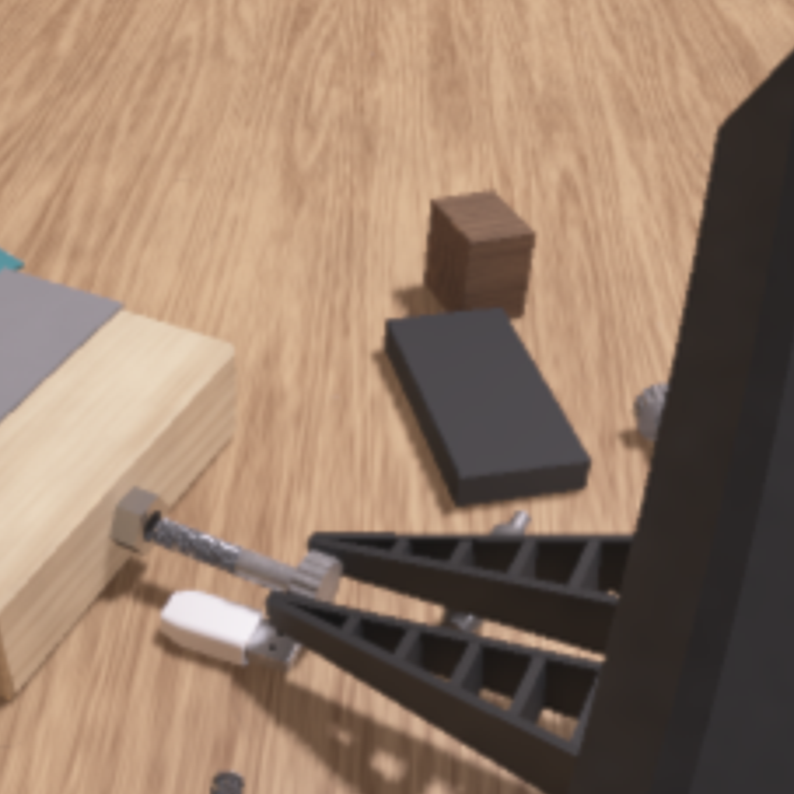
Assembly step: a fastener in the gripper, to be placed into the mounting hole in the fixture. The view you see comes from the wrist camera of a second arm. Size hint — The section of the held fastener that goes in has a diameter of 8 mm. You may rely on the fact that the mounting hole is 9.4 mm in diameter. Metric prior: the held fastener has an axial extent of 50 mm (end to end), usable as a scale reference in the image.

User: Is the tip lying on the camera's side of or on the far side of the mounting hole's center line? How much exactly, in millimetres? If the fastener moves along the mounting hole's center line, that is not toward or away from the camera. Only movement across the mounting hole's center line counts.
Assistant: Unclear from this view: probably between 4 mm to the camera's side and 7 mm to the far side. A closer look or another angle would help.
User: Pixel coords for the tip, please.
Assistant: [159, 531]
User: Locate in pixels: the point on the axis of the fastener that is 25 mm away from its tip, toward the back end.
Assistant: [240, 562]
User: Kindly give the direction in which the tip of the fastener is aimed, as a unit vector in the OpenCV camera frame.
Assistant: [-0.89, -0.34, 0.30]
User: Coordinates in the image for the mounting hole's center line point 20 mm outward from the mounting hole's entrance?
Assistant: [216, 550]
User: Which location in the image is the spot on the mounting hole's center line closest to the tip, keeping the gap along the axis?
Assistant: [161, 529]
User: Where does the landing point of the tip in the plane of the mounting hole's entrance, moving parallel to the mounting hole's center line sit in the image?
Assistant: [150, 527]
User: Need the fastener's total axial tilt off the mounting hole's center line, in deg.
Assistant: 0
